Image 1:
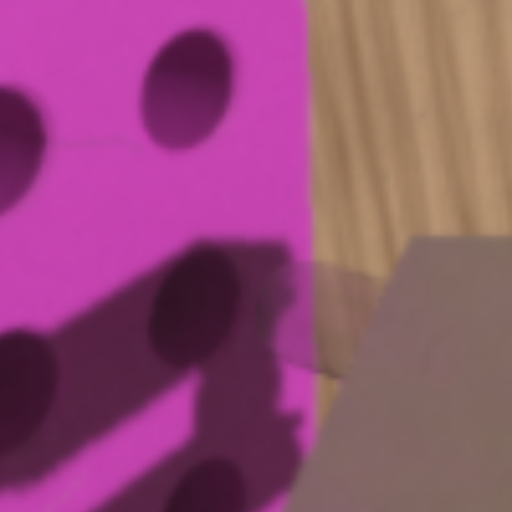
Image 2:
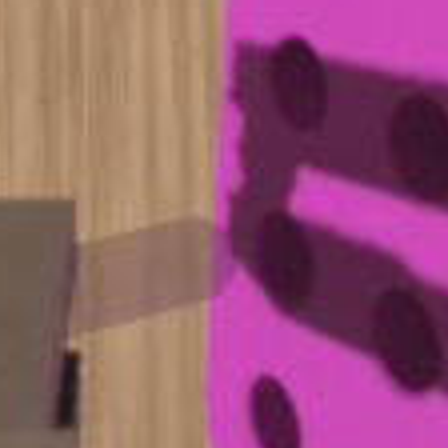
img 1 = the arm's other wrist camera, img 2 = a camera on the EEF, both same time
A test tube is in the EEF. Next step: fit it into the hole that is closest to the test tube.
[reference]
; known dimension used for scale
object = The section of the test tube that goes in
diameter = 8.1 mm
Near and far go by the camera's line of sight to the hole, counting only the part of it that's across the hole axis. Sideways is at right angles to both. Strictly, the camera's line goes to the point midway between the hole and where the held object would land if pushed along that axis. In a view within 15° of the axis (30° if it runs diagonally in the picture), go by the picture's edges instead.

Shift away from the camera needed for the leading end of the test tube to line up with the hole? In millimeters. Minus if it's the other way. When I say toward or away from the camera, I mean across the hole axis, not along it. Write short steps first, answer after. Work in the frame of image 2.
Image 2: tip at x=228, y=250, hole at x=282, y=258
Image 1: tip at x=271, y=301, hole at x=200, y=310
Let g be the gap along the axis, d the offset away from image 2's camera, and s the offset downward in image 2
s ≈ -1.9 mm
In image 2 it looks 5.0 mm out along the axis: 0.84 g + 0.54 d = 5.0
In image 1 it looks -2.5 mm across the axis (down is positive): -0.9 d - 0.43 s = -2.5
Solving: g = 3.6 mm, d = 3.7 mm
Answer: -3.7
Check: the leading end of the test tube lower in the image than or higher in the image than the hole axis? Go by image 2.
higher
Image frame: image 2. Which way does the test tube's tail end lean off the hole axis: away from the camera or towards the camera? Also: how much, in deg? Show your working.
If it were straight, the test tube would be seen about 59° from end-on
It's seen about 60° from end-on
Its tail end leans 60 - 59 = 1° away from the camera, so its tip points towards the camera
Answer: away, 1°
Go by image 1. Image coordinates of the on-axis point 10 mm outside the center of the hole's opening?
x=293, y=345
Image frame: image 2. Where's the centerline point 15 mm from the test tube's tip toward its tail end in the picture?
x=94, y=285
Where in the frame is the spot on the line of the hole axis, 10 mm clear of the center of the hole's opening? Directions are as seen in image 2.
x=195, y=278
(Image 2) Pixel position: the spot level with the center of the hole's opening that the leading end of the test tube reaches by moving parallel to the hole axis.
x=258, y=244
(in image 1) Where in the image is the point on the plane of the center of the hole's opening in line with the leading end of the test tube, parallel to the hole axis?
x=239, y=290
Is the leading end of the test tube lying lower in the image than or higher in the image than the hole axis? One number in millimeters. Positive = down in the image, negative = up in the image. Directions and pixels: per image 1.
-2.5
